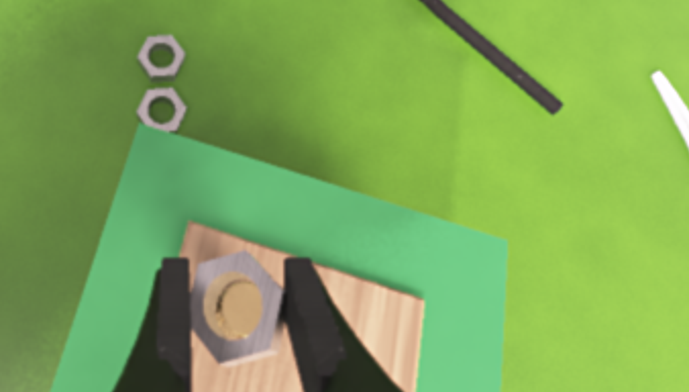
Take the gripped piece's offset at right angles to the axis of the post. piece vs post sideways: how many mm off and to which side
2 mm, left

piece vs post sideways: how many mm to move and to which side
2 mm, right

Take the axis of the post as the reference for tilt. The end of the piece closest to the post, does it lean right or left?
It leans right.

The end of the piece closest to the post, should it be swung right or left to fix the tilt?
It should be swung left.

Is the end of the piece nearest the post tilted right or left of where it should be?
right

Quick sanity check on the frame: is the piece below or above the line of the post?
Below

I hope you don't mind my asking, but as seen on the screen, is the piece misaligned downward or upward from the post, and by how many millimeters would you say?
Downward, 1 mm
